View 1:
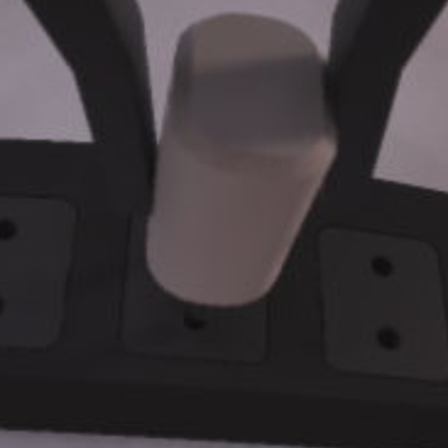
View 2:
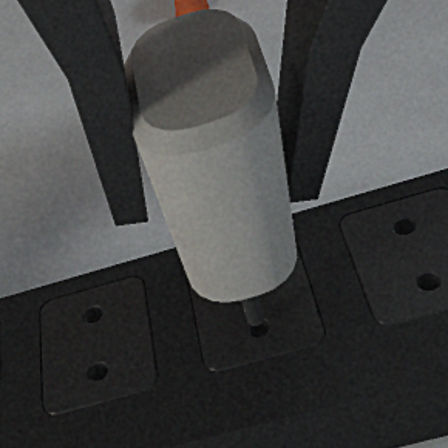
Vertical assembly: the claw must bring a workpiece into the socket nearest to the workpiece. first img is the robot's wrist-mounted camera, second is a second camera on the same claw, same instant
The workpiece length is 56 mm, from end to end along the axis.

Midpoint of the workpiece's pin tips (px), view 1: (199, 272)
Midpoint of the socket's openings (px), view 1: (197, 279)
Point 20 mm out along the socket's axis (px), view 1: (212, 224)
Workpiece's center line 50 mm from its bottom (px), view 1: (250, 103)
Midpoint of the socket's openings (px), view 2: (251, 298)
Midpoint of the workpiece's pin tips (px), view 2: (248, 290)
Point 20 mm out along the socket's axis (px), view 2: (236, 240)
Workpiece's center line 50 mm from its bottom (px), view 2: (199, 99)
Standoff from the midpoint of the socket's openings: 2.9 mm
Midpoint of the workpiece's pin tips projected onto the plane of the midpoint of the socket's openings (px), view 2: (250, 298)
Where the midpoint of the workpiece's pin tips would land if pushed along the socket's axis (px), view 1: (197, 279)
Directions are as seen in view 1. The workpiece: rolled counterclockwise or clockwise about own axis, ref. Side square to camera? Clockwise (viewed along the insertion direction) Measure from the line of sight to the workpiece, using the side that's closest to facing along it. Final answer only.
Counterclockwise
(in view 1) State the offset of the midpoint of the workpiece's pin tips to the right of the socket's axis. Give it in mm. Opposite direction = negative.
0.1
